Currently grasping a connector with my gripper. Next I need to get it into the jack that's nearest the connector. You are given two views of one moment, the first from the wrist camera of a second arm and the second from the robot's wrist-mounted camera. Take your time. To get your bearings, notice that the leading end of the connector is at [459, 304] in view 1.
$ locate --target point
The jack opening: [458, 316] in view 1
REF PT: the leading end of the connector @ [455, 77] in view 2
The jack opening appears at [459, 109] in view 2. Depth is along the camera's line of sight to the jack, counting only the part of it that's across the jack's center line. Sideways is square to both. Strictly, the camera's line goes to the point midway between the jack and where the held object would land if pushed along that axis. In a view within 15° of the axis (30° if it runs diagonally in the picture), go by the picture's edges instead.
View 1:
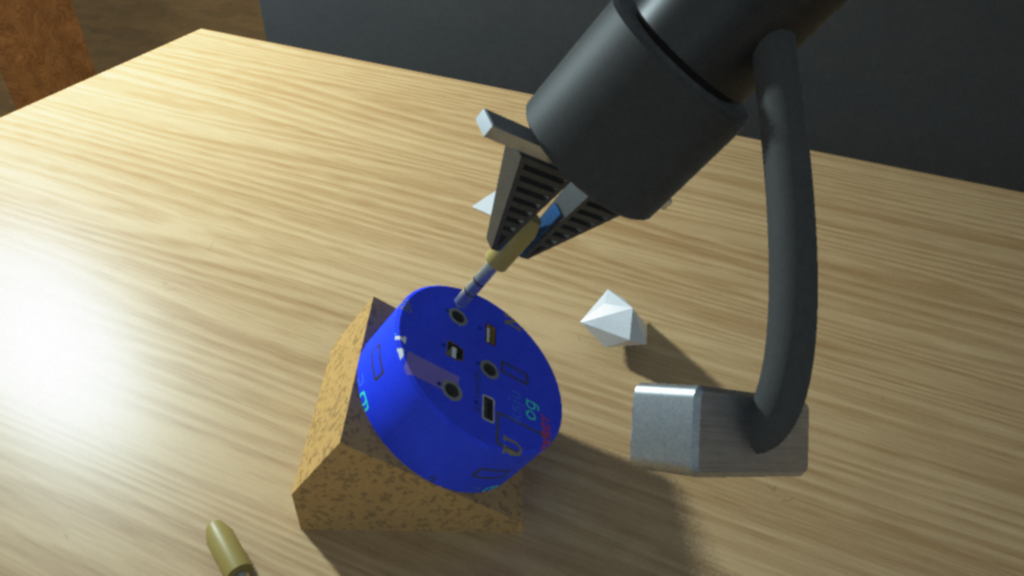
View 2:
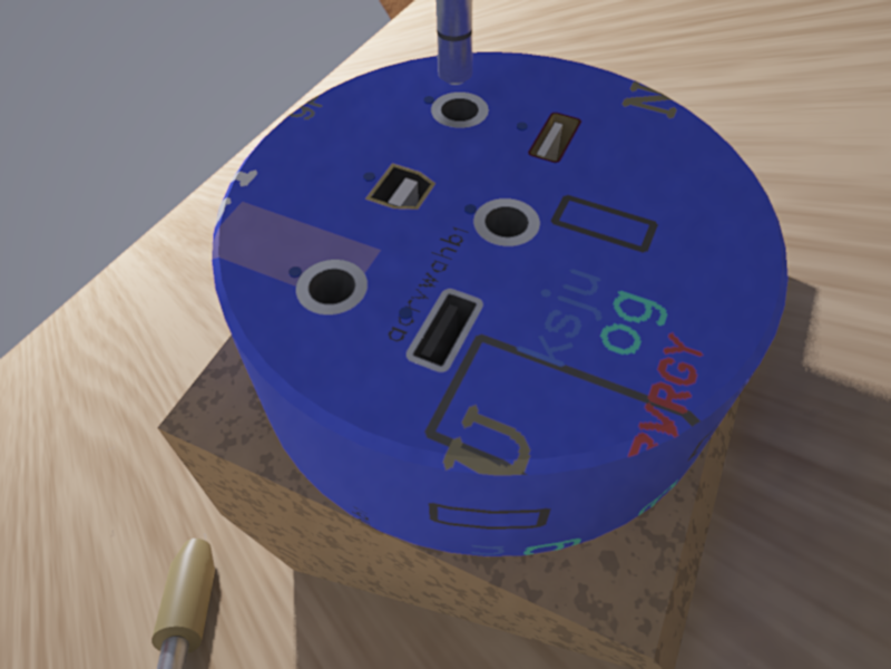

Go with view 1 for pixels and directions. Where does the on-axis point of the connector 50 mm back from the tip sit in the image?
[522, 231]
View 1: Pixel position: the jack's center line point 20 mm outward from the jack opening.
[483, 289]
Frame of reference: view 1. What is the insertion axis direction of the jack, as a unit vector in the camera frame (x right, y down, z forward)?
[-0.60, 0.63, 0.50]
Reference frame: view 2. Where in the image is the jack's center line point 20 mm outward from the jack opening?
[461, 5]
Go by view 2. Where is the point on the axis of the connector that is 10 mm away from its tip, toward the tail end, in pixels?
[454, 26]
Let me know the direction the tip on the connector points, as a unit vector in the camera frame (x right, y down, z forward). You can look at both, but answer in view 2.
[0.02, 0.60, 0.80]
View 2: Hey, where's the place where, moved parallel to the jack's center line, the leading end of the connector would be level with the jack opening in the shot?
[455, 96]
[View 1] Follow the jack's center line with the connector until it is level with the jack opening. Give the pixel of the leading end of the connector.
[454, 309]
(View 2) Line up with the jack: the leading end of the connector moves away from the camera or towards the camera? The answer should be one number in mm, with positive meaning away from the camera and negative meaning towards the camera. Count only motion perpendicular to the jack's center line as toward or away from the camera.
-4.0
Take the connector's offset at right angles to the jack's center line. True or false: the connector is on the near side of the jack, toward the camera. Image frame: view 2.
False
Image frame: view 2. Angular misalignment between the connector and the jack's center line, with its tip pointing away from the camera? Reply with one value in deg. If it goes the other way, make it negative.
-1
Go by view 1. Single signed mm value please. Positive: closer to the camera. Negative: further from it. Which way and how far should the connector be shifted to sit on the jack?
2.1
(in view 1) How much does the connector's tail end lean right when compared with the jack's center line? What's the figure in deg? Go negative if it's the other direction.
-1
